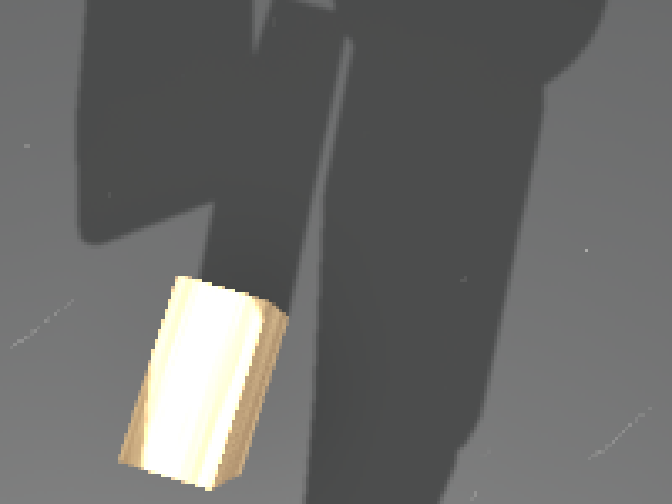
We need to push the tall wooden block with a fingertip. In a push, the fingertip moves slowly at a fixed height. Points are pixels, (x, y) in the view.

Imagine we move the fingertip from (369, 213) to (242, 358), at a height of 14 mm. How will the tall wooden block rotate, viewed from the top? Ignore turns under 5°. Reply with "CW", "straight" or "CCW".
straight
